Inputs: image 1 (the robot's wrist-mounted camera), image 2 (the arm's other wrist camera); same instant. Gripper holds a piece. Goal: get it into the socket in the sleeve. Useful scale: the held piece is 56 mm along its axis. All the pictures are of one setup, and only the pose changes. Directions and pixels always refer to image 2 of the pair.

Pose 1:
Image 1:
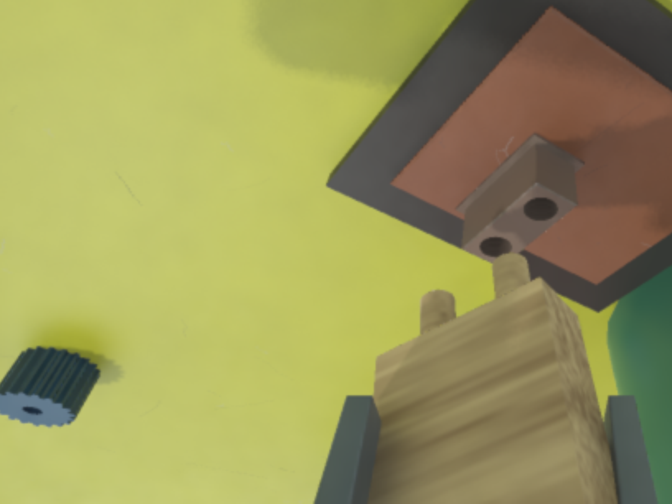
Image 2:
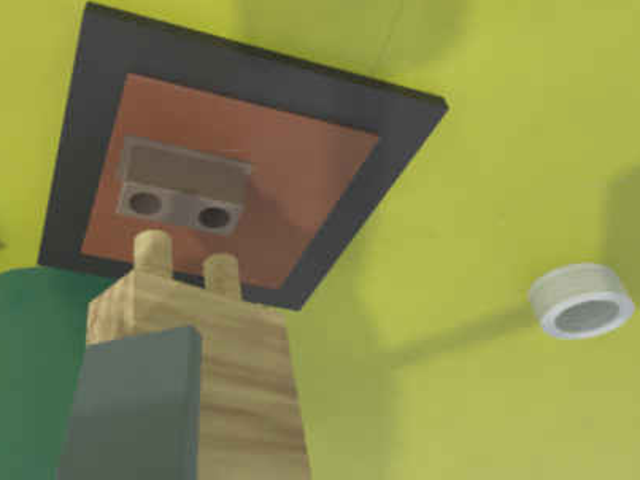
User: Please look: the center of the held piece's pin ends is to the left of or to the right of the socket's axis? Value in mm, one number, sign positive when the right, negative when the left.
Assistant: 2.5

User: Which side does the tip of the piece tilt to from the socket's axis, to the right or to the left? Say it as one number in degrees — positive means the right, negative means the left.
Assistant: -6

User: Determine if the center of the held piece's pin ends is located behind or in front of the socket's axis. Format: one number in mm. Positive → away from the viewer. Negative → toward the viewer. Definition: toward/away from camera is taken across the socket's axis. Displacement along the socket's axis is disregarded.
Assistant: -11.7
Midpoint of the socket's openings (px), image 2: [180, 210]
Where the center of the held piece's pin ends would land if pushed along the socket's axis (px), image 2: [192, 180]
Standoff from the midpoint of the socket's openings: 20.6 mm

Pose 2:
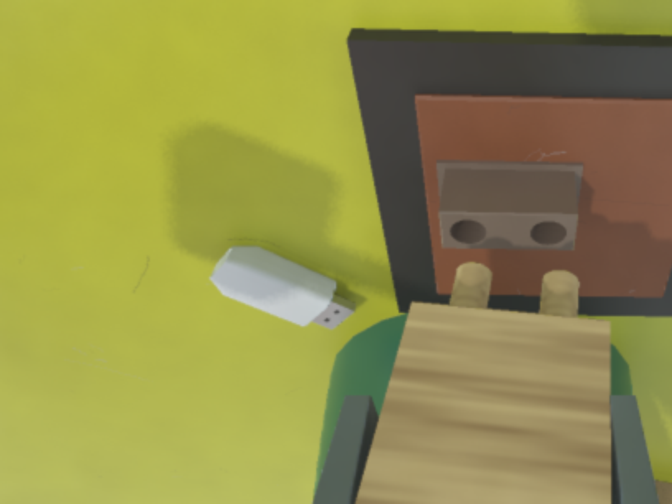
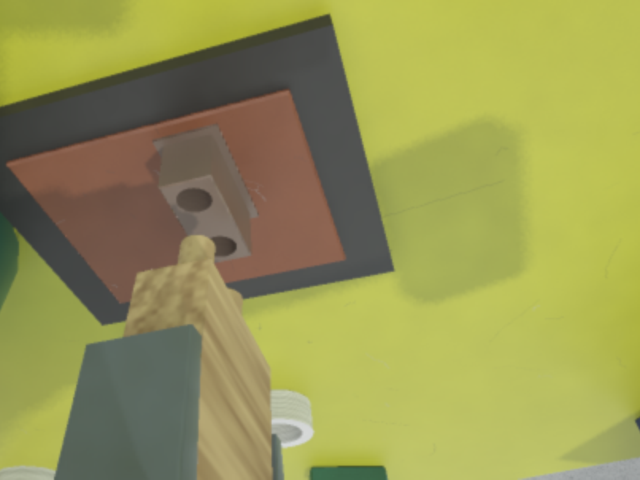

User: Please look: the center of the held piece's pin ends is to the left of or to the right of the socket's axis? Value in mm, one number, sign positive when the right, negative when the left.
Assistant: 1.5

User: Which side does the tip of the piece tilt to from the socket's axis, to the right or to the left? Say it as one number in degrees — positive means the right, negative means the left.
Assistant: 3

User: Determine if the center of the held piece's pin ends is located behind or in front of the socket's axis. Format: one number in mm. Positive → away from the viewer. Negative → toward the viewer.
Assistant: 1.8
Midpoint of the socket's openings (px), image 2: [207, 224]
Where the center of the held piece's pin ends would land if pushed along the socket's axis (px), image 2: [213, 229]
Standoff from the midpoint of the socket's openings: 12.2 mm

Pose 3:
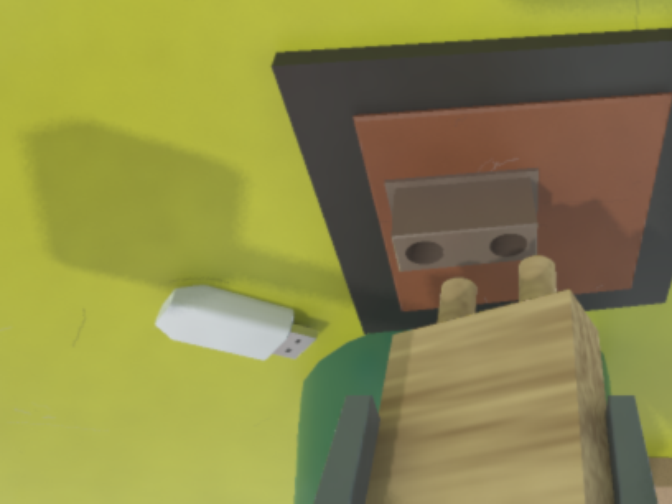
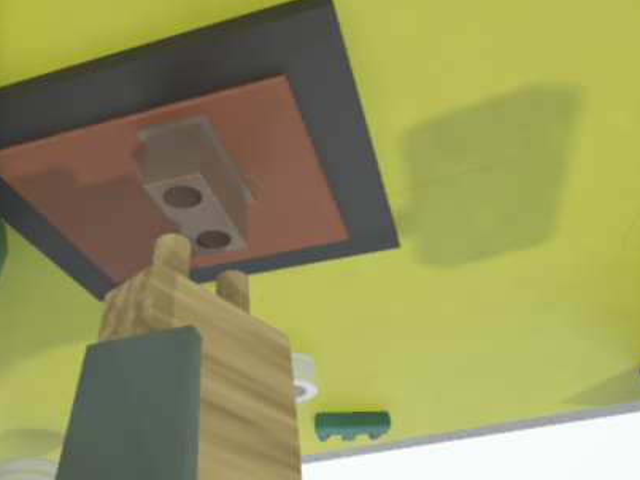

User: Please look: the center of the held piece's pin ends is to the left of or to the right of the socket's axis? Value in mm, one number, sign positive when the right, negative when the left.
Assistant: 1.3

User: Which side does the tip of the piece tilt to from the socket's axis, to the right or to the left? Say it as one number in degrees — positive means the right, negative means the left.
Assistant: 1

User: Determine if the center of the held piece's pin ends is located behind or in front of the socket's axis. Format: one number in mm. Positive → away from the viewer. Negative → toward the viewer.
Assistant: 6.2
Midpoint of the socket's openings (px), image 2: [198, 219]
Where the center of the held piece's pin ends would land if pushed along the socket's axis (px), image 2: [204, 234]
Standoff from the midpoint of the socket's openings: 6.8 mm
